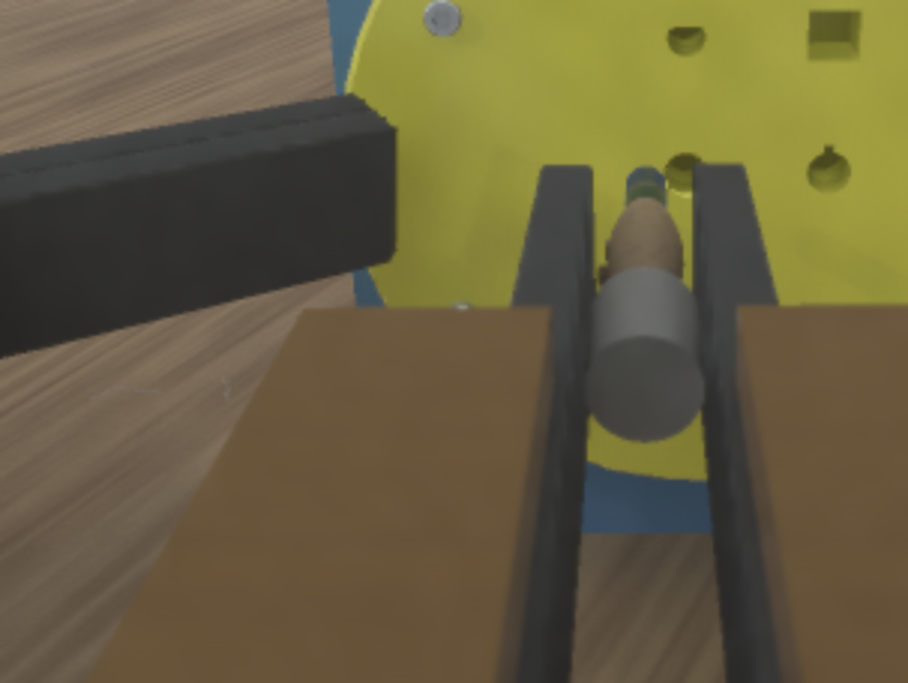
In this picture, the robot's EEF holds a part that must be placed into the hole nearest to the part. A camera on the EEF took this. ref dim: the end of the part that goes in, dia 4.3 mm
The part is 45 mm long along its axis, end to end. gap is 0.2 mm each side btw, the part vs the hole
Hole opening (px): (686, 174)
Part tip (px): (645, 184)
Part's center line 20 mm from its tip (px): (645, 259)
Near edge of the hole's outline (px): (685, 154)
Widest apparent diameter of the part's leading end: 40 px
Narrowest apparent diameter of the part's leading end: 37 px
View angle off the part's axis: 20°
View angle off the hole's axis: 21°
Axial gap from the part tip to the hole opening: 8.8 mm
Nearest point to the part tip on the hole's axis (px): (689, 204)
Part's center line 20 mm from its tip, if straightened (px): (647, 262)
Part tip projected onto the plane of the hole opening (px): (645, 155)
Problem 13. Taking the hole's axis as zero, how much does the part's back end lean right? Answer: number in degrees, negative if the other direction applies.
0
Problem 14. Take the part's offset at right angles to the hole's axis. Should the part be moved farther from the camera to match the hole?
Yes
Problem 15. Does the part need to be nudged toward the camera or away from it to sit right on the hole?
Away from it
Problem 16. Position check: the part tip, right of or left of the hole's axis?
Left
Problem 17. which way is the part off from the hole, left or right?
left
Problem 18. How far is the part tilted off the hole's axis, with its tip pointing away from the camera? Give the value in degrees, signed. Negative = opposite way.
+1
